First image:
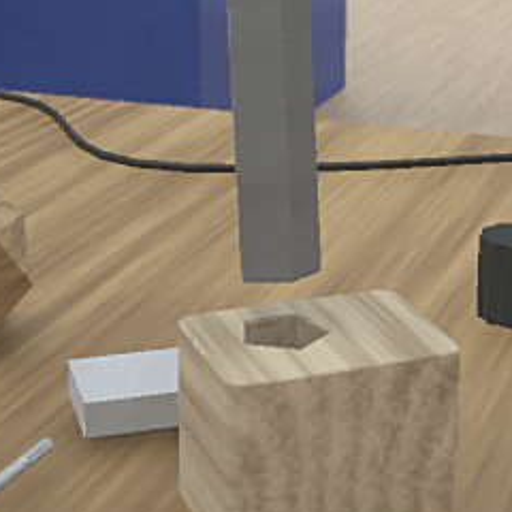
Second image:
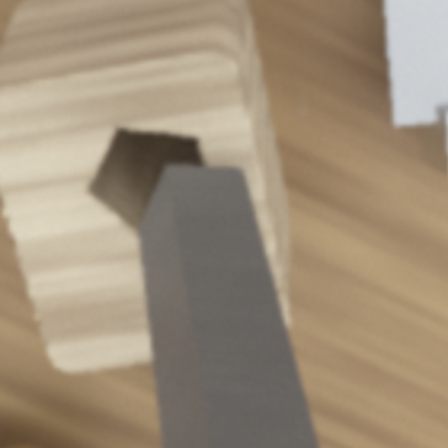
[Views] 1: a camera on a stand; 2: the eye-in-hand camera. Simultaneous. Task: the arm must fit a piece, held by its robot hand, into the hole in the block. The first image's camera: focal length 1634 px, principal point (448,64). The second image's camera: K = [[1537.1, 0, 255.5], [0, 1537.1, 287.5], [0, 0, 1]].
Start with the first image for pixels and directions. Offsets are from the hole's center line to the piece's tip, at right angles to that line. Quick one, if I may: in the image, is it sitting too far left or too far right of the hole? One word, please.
left
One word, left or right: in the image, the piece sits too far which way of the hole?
left
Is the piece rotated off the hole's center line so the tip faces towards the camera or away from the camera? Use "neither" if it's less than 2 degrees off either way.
towards
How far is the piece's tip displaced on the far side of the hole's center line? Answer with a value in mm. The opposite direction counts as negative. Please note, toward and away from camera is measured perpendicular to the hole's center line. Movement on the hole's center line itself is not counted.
8
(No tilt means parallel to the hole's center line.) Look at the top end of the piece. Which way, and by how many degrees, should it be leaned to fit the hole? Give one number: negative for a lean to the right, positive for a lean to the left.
-3°
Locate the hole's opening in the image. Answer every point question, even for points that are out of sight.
(283,331)
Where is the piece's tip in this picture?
(277,275)
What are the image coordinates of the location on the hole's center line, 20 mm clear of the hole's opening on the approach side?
(283,239)
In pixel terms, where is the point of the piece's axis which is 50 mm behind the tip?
(266,40)
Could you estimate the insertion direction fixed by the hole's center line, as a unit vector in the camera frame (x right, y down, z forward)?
[-0.03, 0.98, 0.21]
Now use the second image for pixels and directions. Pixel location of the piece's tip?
(200,212)
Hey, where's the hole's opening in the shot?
(152,183)
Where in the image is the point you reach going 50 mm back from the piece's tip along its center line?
(237,397)
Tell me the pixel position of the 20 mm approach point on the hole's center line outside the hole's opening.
(141,247)
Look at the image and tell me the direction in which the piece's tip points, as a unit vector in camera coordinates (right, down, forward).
[-0.12, -0.47, 0.87]
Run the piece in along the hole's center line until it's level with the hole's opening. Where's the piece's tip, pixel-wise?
(203,182)
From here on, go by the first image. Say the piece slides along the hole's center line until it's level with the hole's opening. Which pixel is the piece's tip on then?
(277,318)
